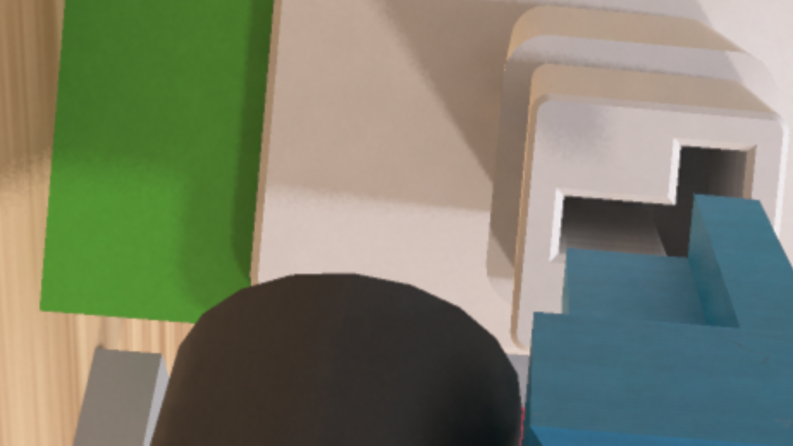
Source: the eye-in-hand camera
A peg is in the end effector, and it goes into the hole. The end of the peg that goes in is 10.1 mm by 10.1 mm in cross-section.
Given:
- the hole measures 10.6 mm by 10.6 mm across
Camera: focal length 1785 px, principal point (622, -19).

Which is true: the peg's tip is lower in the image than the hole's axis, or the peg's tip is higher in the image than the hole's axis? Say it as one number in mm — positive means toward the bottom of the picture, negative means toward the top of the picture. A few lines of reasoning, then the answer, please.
Leading end at (656, 280), hole at (650, 233)
Gap along the axis ≈ 7.6 mm
Pushed straight in, it lands at (648, 253)
Its miss has a component of 20.3 px toward the bottom of the picture
Scale that way ≈ 16.93 px/mm
Offset = 20.3 / 16.93 = 1.2 mm
Final answer: 1.2
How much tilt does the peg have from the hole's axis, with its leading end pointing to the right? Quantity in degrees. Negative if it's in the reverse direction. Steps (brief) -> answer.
Leading end at (656, 280)
20 mm back along its center line: (683, 410)
If it were straight, that would be at (686, 376)
The difference has a component of 2.9 px to the left
At about 23.01 px/mm, that's 2.9 / 23.01 = 0.1 mm
Its tail end leans asin(0.1 / 20) = 0° that way
Final answer: 0
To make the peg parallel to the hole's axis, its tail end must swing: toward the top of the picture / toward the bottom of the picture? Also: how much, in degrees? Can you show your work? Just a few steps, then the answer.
Leading end at (656, 280)
20 mm back along its center line: (683, 410)
If it were straight, that would be at (686, 376)
The difference has a component of 34.2 px toward the bottom of the picture
At about 22.85 px/mm, that's 34.2 / 22.85 = 1.5 mm
Its tail end leans asin(1.5 / 20) = 4° that way, so its leading end points toward the top of the picture
Final answer: up, 4°
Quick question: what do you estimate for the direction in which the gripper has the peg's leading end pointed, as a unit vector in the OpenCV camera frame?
[-0.04, -0.12, 0.99]
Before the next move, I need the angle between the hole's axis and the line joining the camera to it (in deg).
11°
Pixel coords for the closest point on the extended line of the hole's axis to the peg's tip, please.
(659, 258)
